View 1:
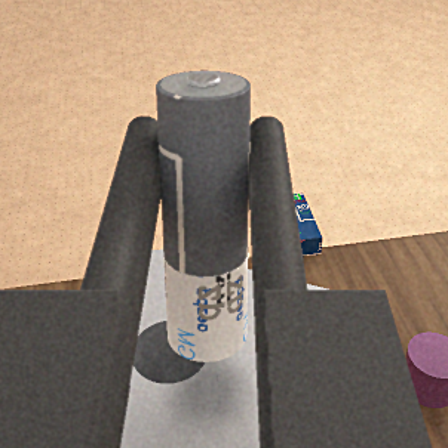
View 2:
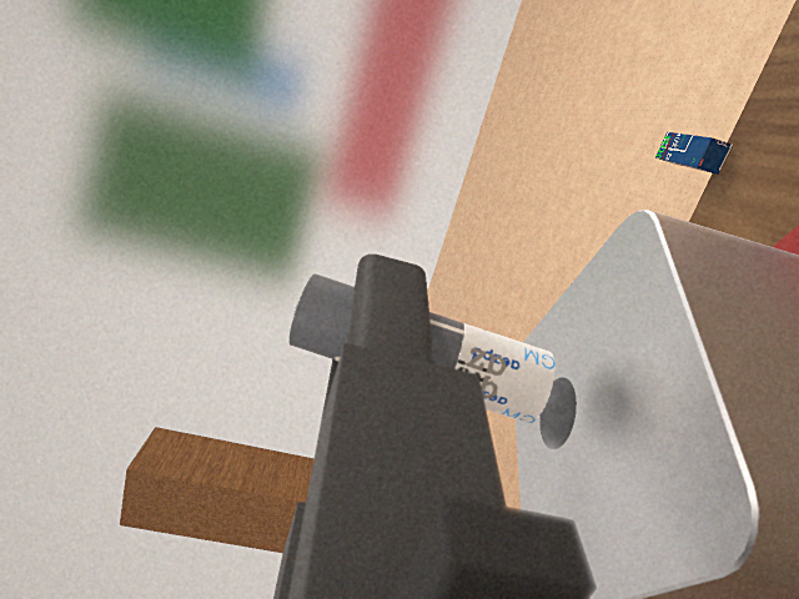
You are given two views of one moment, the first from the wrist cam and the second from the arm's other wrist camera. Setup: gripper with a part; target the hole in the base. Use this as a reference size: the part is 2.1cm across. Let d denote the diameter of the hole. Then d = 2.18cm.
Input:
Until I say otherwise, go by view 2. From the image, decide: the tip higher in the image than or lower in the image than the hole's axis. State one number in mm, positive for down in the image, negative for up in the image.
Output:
-5.9
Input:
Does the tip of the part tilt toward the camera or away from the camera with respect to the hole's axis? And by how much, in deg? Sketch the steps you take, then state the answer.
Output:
If it were straight, the part would be seen about 65° from end-on
It's seen about 71° from end-on
Its back end leans 71 - 65 = 6° away from the camera, so its tip points toward the camera
=> toward, 6°
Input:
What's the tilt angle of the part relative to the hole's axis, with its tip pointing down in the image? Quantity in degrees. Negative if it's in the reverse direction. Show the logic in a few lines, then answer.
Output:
Tip at [539, 387]
50 mm back along its center line: [370, 331]
If it were straight, that would be at [366, 346]
The difference has a component of 16.5 px up in the image
At about 3.68 px/mm, that's 16.5 / 3.68 = 4.5 mm
Its back end leans asin(4.5 / 50) = 5° that way, so its tip points down in the image
=> +5
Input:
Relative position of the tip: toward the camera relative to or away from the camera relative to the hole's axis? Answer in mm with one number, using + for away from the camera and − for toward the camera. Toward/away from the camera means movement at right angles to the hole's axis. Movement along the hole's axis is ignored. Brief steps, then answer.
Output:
View 2: tip at [539, 387], hole at [556, 412]
View 1: tip at [207, 334], hole at [170, 350]
Let g be the gap along the axis, d the offset away from view 2's camera, and s the offset downward in view 2
s ≈ -5.9 mm
In view 2 it looks 5.8 mm out along the axis: 0.89 g + 0.46 d + 0.01 s = 5.8
In view 1 it looks 10.1 mm across the axis (right is positive): -0.48 d - 0.88 s = 10.1
Solving: g = 11.9 mm, d = -10.2 mm
=> -10.2
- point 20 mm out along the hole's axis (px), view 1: [166, 299]
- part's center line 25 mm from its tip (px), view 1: [206, 254]
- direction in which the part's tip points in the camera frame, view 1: [0.00, 0.92, 0.38]
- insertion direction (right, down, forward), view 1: [0.00, 0.86, 0.51]
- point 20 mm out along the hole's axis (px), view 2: [495, 398]
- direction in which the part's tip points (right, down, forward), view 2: [0.95, 0.32, 0.02]
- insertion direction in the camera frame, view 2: [0.96, 0.24, 0.14]
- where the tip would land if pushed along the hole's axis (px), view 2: [577, 396]
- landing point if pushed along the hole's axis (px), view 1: [208, 363]
